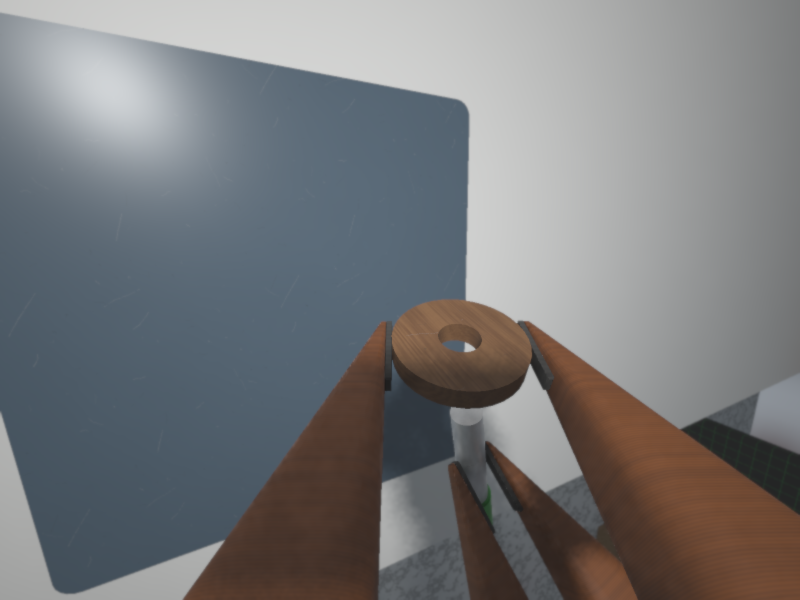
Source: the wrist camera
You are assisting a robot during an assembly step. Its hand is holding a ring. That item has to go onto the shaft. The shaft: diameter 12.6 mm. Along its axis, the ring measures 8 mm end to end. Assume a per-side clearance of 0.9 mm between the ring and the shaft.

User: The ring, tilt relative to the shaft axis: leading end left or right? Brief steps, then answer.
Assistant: Leading end at (457,354)
10 mm back along its center line: (460,331)
If it were straight, that would be at (455,330)
The difference has a component of 5.4 px right
At about 3.05 px/mm, that's 5.4 / 3.05 = 1.8 mm
Its back end leans asin(1.8 / 10) = 10° that way, so its leading end points left
Answer: left
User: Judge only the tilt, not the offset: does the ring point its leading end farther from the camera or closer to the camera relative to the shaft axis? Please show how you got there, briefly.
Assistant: If it were straight, the ring would be seen about 53° from end-on
It's seen about 47° from end-on
Its back end leans 53 - 47 = 6° closer to the camera, so its leading end points farther from the camera
Answer: farther
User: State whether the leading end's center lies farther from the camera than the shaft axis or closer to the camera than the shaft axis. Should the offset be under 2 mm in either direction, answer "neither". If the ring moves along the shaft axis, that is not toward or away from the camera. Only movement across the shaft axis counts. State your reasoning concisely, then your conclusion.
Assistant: Leading end at (457,354), shaft at (466,412)
Gap along the axis ≈ 28.3 mm
Pushed straight on, it lands at (463,412)
Its miss has a component of 0.4 px closer to the camera
Scale that way ≈ 2.01 px/mm
Offset = 0.4 / 2.01 = 0.2 mm
Answer: neither
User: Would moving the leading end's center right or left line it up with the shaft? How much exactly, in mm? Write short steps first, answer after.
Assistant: Leading end at (457,354), shaft at (466,412)
Gap along the axis ≈ 28.3 mm
Pushed straight on, it lands at (463,412)
Its miss has a component of 3.3 px left
Scale that way ≈ 2.62 px/mm
Offset = 3.3 / 2.62 = 1.3 mm
Answer: right, 1.3 mm
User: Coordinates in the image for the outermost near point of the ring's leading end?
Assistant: (460,409)
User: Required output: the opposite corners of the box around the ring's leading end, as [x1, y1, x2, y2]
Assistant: [392, 315, 525, 409]
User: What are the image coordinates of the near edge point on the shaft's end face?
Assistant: (467,425)
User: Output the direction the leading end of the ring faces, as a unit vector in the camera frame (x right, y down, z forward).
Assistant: [-0.01, 0.83, 0.56]
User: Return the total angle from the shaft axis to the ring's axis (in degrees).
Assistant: 12°
